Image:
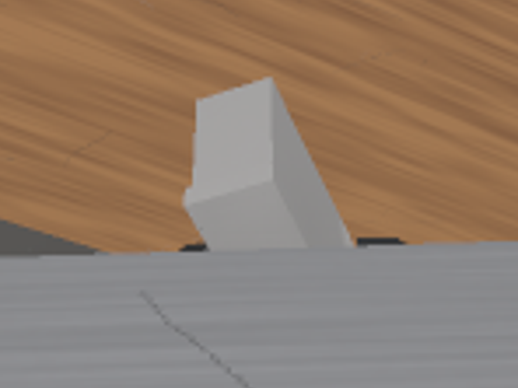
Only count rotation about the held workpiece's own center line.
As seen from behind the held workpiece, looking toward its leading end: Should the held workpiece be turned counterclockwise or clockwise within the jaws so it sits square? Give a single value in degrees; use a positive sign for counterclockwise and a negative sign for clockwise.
-19.5

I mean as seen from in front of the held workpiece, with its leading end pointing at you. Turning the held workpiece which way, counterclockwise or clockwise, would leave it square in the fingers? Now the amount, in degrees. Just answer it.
counterclockwise, 19.5 deg

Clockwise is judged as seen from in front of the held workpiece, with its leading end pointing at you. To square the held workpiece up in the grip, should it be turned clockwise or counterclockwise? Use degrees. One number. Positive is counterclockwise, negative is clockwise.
19.5
